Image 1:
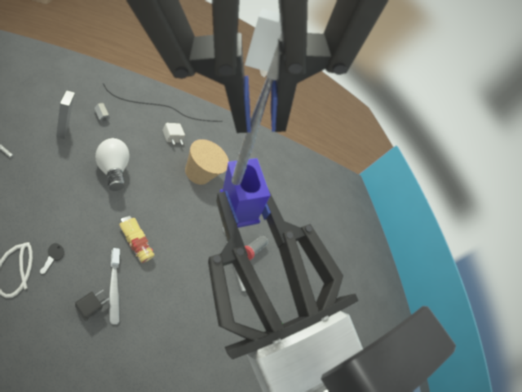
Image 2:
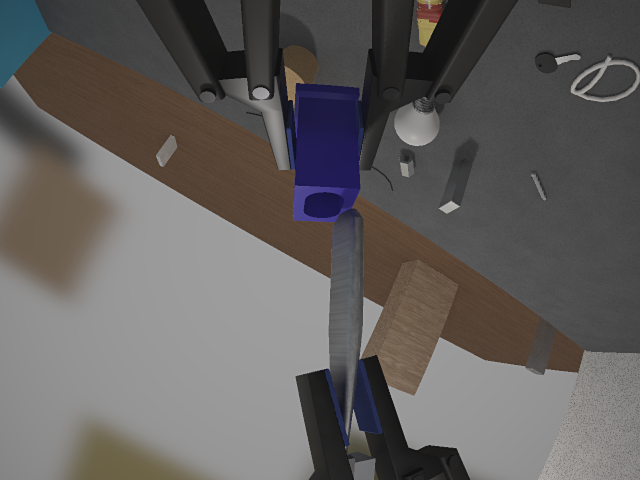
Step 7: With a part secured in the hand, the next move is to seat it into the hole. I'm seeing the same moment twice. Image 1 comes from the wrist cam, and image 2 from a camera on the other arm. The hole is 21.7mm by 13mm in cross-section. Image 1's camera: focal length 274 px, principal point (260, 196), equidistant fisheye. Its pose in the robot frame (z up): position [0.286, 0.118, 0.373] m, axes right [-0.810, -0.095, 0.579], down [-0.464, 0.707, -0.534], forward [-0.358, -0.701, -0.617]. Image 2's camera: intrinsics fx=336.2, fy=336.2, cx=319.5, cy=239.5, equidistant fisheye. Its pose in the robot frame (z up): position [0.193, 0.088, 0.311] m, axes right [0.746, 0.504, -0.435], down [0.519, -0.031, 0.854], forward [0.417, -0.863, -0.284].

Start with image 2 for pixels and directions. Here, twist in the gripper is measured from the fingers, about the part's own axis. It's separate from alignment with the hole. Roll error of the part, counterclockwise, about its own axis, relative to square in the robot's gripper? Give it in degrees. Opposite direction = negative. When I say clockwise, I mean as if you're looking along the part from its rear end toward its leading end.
-10
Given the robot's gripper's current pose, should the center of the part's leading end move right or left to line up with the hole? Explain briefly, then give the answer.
Leading end at (348, 212), hole at (323, 206)
Gap along the axis ≈ 2.3 mm
Pushed straight in, it lands at (347, 206)
Its miss has a component of 24.7 px right
Scale that way ≈ 2.91 px/mm
Offset = 24.7 / 2.91 = 8.5 mm
=> Left
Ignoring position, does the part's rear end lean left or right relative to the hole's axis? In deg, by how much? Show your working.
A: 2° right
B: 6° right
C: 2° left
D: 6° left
Leading end at (348, 212)
50 mm back along its center line: (343, 364)
If it were straight, that would be at (350, 364)
The difference has a component of 6.3 px left
At about 3.24 px/mm, that's 6.3 / 3.24 = 1.9 mm
Its rear end leans asin(1.9 / 50) = 2° that way, so its leading end points right
=> C
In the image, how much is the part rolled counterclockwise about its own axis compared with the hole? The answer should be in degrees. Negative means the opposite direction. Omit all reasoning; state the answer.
-26
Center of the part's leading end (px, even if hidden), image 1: (236, 179)
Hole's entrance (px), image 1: (248, 178)
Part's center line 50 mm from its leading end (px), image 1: (255, 121)
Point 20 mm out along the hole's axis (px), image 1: (254, 159)
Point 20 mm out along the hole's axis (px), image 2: (323, 263)
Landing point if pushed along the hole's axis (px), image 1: (235, 180)
